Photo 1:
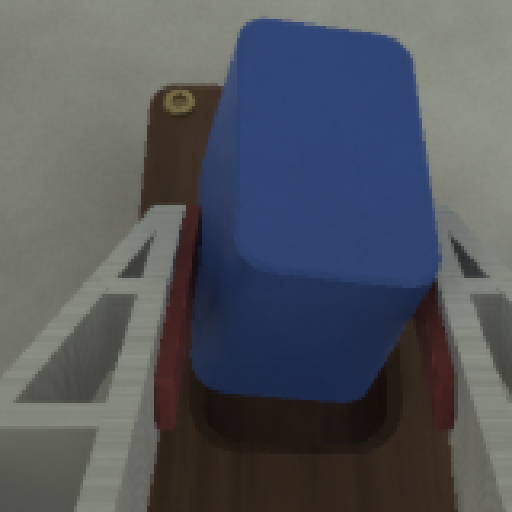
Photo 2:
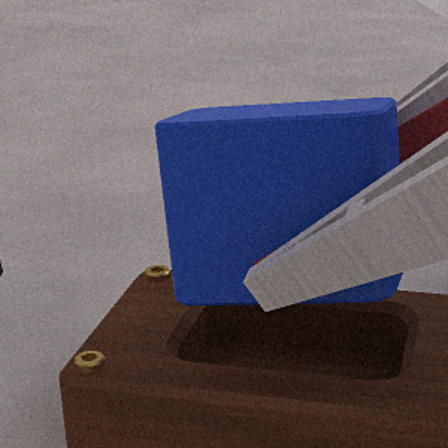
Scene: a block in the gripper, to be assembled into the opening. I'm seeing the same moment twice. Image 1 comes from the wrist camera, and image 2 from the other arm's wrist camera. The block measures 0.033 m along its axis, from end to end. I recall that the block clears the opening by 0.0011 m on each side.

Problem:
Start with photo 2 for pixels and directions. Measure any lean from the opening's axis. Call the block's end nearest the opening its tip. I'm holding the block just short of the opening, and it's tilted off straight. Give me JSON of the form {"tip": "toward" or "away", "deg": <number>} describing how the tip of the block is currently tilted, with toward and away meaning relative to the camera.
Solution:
{"tip": "toward", "deg": 10}

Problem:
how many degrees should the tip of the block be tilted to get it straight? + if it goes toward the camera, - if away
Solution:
-10°

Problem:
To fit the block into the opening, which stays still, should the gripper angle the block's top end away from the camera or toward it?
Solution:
Angle the top end 10 degrees toward the camera.

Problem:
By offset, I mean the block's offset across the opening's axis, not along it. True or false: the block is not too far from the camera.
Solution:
True

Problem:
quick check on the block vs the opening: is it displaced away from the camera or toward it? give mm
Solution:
toward the camera, 3.0 mm

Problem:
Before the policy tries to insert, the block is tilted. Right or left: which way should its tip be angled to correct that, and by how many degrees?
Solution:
Left, 5 degrees

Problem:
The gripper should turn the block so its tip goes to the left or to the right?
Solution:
So the tip goes to the left.

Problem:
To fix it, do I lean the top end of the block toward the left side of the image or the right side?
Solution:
Right side
